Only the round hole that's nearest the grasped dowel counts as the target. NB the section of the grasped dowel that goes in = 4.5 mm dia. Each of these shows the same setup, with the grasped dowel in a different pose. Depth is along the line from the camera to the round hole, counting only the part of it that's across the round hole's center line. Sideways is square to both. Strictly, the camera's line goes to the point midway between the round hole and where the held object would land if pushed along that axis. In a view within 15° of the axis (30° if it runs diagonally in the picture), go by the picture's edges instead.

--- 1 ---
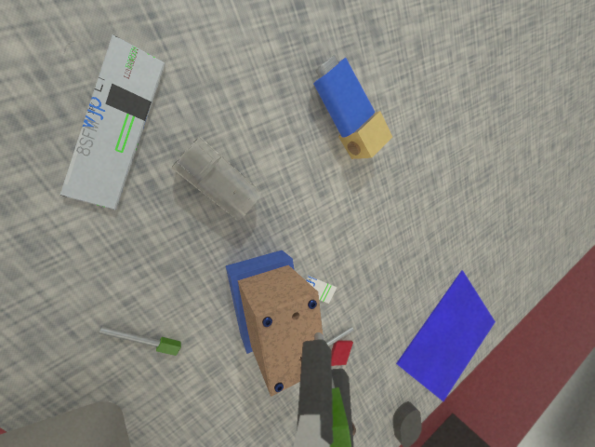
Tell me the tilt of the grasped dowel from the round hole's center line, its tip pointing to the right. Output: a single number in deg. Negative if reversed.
+15.7
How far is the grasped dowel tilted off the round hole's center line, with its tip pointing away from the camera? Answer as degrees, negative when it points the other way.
+18.9
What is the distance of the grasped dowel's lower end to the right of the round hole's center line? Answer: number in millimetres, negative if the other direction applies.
+2.5

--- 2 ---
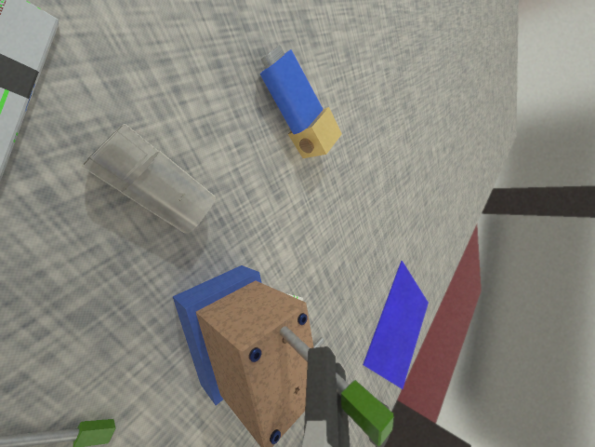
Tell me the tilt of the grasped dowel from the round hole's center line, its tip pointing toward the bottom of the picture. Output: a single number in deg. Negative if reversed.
-9.4
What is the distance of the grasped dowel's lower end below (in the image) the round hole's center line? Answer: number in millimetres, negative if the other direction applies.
-2.0
